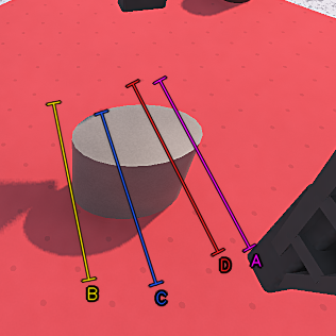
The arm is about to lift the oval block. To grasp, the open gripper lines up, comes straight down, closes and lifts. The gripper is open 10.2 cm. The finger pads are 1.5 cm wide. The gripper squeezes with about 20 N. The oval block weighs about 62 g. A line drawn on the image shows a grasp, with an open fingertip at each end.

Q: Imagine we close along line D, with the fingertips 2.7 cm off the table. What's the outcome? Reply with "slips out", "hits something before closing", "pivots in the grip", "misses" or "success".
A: success
